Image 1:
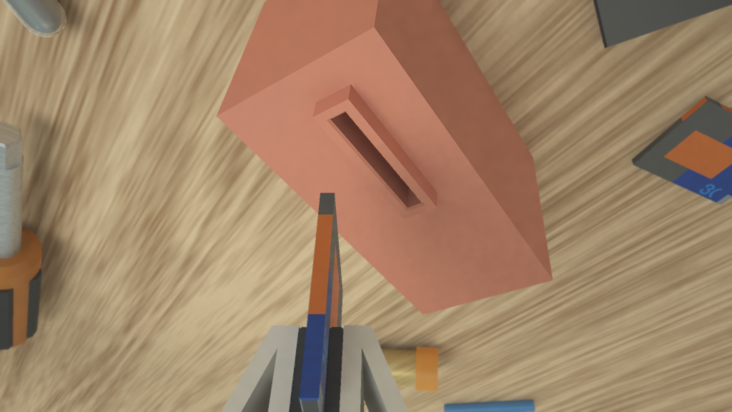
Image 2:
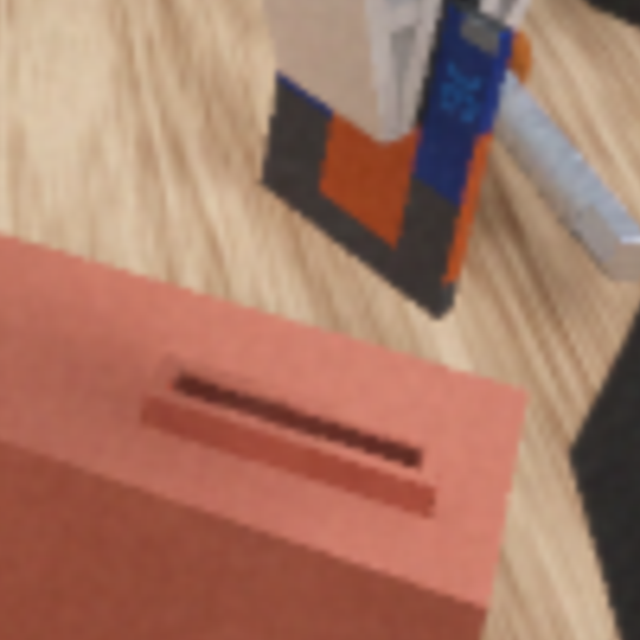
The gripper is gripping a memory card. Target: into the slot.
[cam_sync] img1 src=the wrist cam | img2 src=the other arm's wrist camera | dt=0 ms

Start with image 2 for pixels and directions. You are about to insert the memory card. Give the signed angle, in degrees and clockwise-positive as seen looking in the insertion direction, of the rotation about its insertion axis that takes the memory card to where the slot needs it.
-33°
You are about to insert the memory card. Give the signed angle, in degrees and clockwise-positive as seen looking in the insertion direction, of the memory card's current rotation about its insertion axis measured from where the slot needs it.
+33°
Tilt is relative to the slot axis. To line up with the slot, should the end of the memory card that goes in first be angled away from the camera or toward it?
toward
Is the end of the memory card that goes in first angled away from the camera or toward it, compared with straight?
away
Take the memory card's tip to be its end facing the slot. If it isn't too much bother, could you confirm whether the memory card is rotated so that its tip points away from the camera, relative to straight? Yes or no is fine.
Yes
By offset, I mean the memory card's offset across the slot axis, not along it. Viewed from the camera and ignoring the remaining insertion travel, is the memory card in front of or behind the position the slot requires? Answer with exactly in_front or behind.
behind
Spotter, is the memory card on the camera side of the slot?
No
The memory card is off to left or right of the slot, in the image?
Right
